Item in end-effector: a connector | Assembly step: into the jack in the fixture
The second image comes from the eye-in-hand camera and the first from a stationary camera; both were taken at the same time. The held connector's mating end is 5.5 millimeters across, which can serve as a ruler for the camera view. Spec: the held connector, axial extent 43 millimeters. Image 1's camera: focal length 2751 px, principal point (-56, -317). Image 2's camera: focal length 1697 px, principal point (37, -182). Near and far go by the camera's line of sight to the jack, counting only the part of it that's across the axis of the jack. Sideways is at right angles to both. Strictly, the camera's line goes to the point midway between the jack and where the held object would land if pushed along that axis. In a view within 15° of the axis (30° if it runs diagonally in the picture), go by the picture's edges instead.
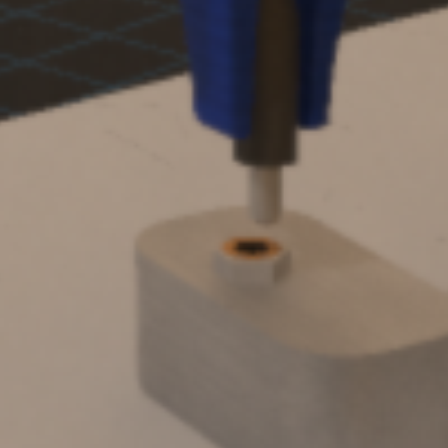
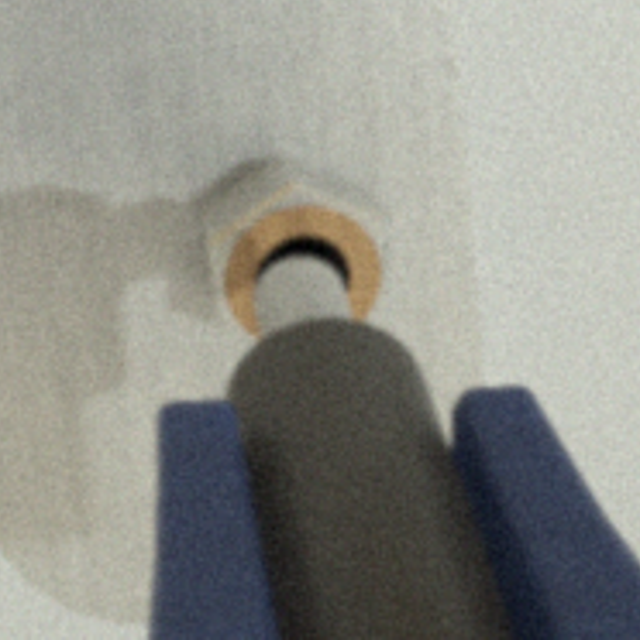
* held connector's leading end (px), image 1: (265, 222)
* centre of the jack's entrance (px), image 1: (251, 247)
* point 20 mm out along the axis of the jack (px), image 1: (251, 137)
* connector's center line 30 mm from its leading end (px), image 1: (266, 50)
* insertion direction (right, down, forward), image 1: [0.03, 0.98, 0.18]
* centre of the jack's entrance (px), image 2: (302, 278)
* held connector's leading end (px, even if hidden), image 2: (297, 289)
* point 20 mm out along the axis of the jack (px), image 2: (381, 464)
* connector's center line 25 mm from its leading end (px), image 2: (373, 594)
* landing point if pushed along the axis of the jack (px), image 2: (280, 249)
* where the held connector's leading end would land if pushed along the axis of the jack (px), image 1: (265, 250)
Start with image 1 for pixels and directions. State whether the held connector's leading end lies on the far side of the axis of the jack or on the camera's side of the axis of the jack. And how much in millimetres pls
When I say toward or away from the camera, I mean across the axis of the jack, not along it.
camera's side, 1.2 mm
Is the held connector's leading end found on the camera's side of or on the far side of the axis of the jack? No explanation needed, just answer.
camera's side
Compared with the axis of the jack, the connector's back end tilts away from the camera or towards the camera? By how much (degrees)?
away, 6°
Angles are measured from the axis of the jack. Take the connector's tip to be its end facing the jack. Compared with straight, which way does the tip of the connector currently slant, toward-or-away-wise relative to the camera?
Toward the camera
